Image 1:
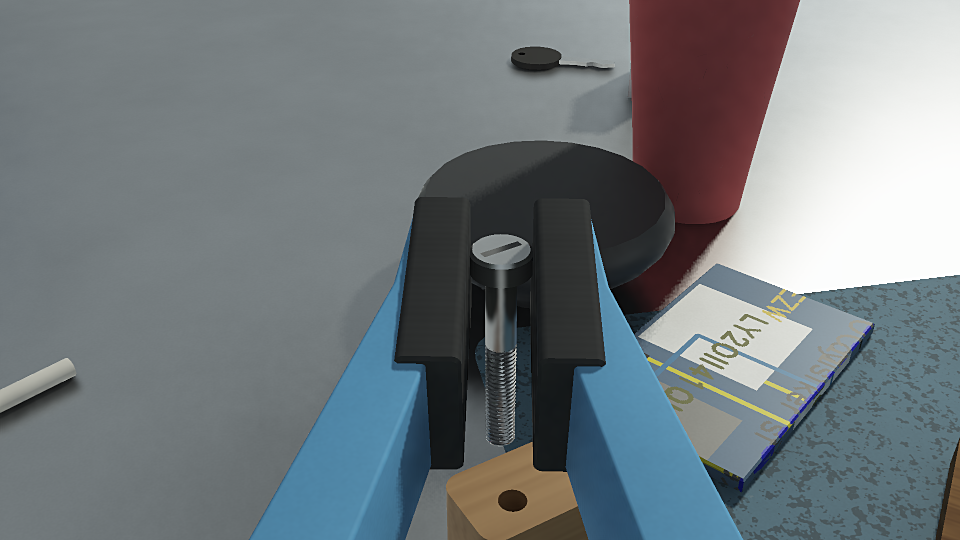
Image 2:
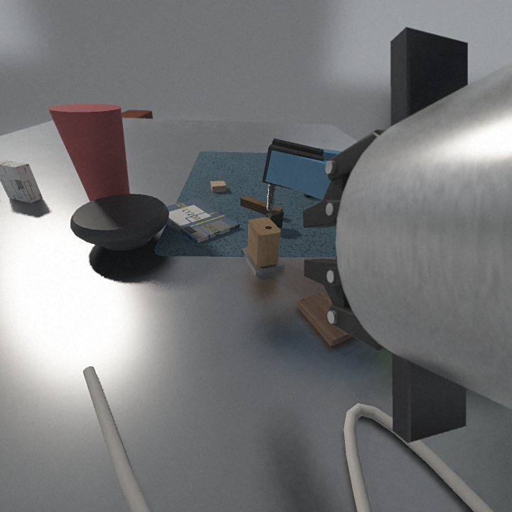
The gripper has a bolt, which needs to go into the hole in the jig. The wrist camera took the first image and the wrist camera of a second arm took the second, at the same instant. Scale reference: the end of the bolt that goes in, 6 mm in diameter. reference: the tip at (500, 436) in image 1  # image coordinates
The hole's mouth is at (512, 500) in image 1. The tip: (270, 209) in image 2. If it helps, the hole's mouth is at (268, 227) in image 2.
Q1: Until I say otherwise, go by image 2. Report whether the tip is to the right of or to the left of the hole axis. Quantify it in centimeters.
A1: 0.04 cm right
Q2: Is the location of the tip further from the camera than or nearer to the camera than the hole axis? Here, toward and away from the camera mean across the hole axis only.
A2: Nearer
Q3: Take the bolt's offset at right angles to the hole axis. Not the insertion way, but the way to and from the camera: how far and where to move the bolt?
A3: 2.9 mm farther from the camera
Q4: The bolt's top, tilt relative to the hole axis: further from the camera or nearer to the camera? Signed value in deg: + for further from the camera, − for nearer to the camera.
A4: 0
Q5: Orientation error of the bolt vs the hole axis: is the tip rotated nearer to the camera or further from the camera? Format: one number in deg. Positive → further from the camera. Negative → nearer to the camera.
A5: 0
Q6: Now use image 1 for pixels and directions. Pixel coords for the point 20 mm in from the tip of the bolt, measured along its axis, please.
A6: (500, 358)
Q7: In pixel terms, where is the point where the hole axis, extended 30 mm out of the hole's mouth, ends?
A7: (515, 391)
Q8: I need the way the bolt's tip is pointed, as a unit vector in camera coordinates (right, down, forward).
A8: [0.01, 0.84, 0.54]
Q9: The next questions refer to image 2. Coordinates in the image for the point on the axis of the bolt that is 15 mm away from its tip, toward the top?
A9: (271, 192)
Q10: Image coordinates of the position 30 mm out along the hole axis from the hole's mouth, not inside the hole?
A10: (270, 195)
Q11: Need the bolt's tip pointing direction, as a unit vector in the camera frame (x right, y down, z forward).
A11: [-0.04, 0.82, 0.57]
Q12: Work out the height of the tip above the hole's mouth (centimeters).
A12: 1.87
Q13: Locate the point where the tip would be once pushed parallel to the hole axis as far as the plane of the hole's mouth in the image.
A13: (268, 229)
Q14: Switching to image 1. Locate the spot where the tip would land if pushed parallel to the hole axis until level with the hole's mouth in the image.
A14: (499, 502)
